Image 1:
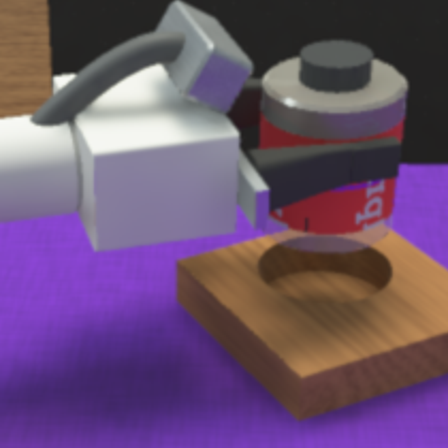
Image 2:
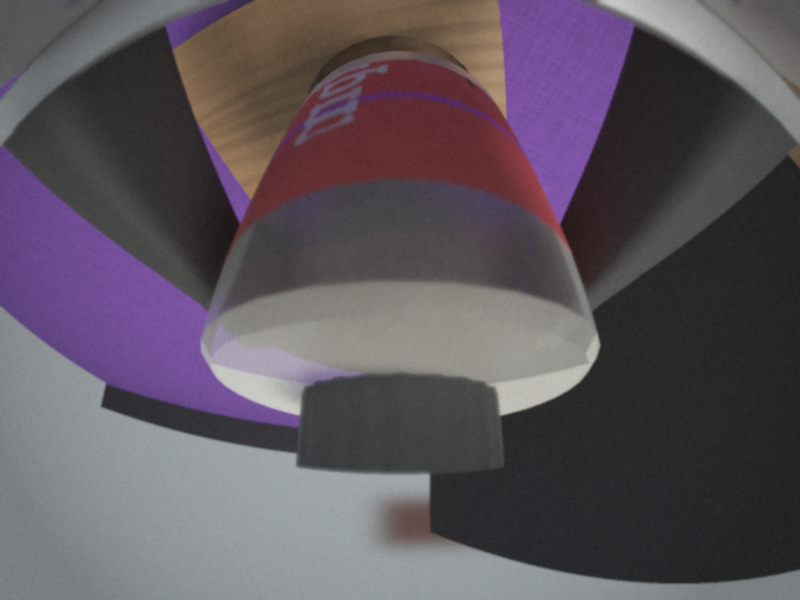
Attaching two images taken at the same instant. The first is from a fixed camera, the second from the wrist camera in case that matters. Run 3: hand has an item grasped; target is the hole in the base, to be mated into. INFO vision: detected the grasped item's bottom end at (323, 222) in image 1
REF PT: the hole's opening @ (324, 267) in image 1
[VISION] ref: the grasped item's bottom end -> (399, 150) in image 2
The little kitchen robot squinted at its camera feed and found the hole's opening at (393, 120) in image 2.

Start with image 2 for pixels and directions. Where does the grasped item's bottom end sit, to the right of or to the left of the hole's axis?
right
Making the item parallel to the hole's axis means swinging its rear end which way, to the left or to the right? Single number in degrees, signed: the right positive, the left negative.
0.0
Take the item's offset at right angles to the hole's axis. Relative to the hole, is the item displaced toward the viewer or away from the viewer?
Toward the viewer
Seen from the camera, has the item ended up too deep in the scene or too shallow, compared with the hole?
Too shallow
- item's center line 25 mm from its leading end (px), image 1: (327, 175)
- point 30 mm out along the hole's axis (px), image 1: (328, 213)
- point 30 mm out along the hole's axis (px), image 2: (391, 163)
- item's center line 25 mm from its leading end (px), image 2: (399, 201)
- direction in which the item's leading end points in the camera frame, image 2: [0.00, -0.86, 0.51]
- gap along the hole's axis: 2.43 cm
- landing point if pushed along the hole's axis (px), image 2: (399, 117)
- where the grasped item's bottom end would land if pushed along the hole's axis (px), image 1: (320, 265)
